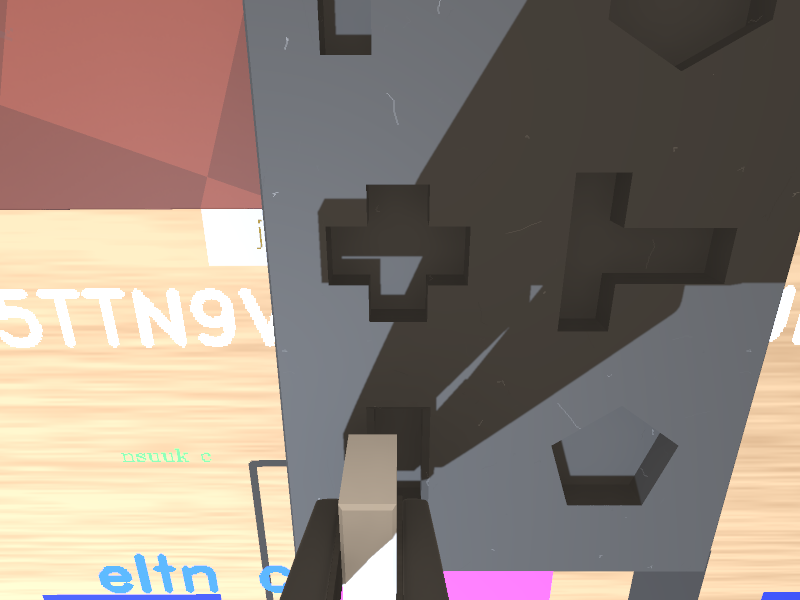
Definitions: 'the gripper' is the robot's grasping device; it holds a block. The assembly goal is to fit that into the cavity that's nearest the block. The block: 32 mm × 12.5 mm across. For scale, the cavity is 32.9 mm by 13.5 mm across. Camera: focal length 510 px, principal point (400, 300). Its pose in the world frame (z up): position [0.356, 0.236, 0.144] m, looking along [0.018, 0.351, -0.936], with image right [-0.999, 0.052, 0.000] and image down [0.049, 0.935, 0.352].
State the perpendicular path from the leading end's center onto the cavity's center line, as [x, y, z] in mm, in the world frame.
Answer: [-6.6, -0.3, 0.0]
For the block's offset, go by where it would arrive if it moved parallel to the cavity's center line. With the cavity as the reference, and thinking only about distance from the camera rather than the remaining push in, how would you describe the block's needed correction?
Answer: Closer to the camera
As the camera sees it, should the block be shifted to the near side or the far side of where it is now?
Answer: the near side
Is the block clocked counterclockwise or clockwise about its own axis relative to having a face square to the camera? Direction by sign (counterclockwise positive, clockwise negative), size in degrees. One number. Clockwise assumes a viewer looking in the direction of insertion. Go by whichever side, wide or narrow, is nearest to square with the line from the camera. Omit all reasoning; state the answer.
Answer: 4.1
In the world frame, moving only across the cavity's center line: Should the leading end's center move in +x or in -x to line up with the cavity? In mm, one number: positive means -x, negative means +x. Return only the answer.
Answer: 6.6
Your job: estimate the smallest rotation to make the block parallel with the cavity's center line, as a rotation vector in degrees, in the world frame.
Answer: [1, 0, 0]
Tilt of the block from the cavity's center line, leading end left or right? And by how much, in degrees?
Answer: Left, 0.1°
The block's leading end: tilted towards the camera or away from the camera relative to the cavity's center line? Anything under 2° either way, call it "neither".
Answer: neither
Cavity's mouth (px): (398, 462)
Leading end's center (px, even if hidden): (374, 481)
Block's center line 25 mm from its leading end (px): (369, 558)
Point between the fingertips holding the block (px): (372, 513)
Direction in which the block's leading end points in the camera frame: [0.00, -0.36, 0.93]
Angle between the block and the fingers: 0.8°
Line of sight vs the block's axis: 41.0°
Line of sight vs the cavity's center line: 38.3°
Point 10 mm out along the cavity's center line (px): (398, 487)
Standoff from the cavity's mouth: 7.1 mm
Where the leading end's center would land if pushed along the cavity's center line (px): (375, 464)
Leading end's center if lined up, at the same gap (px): (398, 479)
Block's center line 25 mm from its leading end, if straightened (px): (368, 557)
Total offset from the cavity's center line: 6.6 mm
